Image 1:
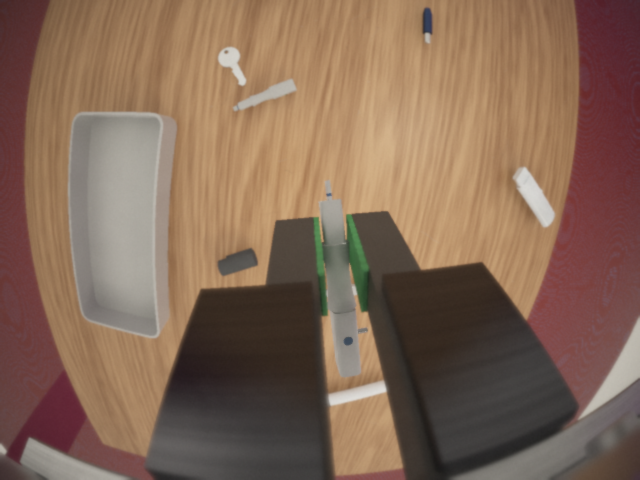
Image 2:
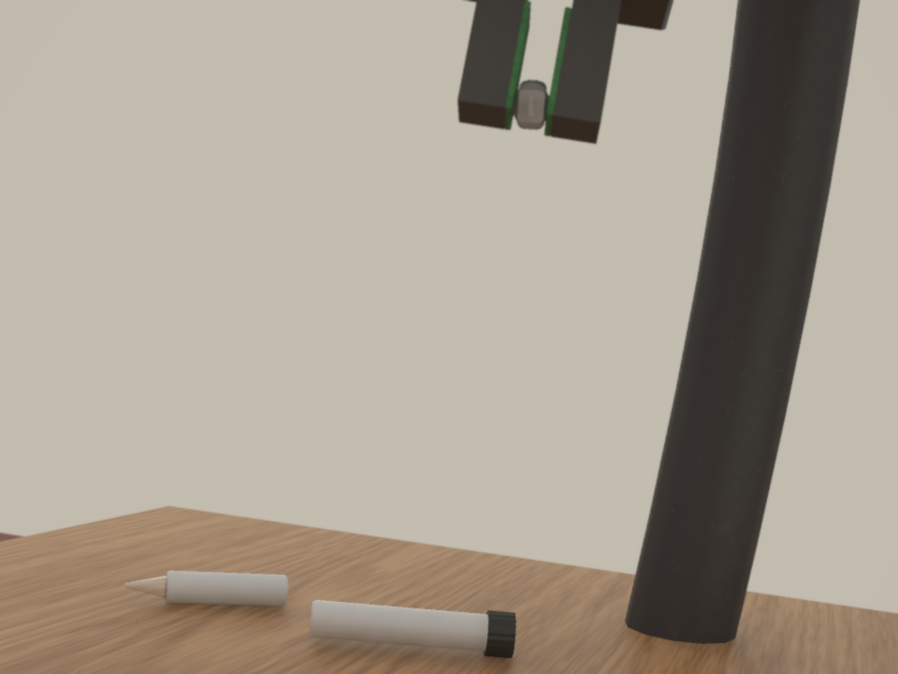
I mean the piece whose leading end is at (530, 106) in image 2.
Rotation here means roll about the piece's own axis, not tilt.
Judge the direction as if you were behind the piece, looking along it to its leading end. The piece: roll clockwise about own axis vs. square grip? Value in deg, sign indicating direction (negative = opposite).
5
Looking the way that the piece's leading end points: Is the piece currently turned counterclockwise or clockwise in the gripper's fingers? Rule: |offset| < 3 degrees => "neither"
Clockwise
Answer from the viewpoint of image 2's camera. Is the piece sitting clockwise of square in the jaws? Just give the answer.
No
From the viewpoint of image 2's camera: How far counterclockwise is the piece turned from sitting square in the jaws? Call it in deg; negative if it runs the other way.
5
